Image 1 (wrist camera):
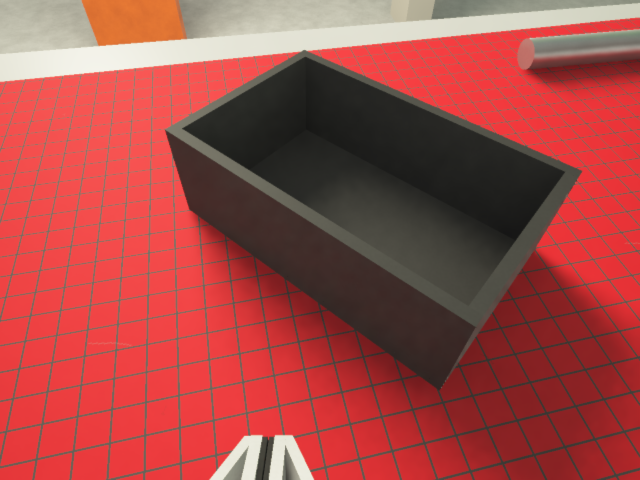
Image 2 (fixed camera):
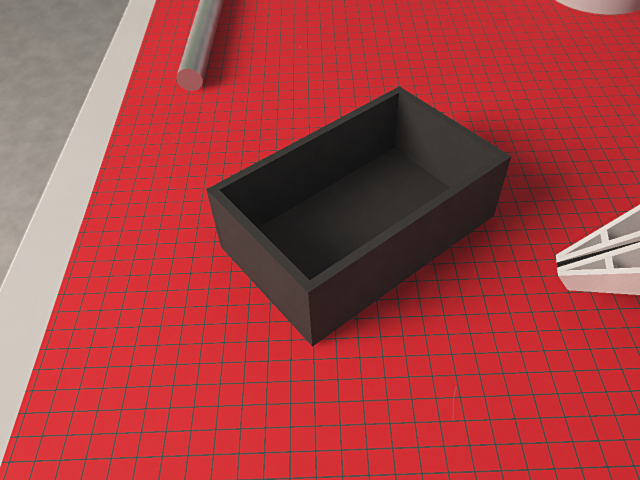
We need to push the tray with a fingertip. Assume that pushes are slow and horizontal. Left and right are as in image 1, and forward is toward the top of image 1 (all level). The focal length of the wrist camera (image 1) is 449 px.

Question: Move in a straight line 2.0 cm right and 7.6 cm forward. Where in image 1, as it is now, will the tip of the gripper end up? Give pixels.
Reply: [345, 214]

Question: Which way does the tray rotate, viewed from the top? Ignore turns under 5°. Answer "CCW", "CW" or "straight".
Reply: straight

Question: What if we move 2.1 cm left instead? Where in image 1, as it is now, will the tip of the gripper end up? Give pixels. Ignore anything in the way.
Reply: [177, 455]

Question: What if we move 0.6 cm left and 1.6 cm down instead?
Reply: [250, 473]
